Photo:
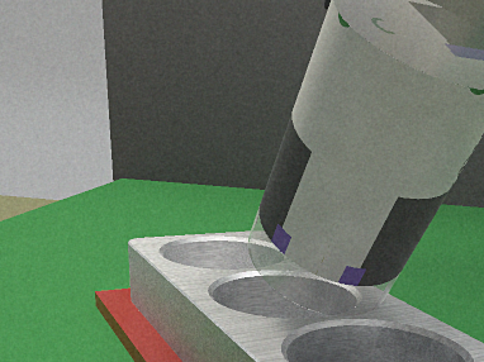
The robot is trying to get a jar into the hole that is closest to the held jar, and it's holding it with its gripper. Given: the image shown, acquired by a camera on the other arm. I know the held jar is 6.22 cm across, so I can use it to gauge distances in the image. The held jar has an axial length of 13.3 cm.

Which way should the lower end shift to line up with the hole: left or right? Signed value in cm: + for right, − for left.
-1.3

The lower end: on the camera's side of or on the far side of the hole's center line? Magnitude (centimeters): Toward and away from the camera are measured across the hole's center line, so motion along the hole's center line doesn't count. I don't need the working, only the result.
1.0 cm to the camera's side

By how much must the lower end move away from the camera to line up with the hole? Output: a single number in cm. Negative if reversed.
1.0

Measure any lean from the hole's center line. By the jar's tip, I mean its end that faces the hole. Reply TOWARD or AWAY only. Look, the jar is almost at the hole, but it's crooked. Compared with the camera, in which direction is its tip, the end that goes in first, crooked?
AWAY

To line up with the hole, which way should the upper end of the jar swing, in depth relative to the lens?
Away from the lens

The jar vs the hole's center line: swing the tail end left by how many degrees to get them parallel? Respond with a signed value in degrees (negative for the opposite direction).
16

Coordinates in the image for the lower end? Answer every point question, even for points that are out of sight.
x=318, y=264

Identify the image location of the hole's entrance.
x=285, y=291

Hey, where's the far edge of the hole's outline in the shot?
x=287, y=271

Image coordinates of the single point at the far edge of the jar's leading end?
x=327, y=226

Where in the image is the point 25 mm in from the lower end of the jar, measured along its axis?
x=340, y=217

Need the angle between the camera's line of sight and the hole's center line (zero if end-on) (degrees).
72

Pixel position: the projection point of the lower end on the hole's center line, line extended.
x=287, y=256

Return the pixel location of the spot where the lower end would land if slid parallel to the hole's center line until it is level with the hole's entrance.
x=315, y=300
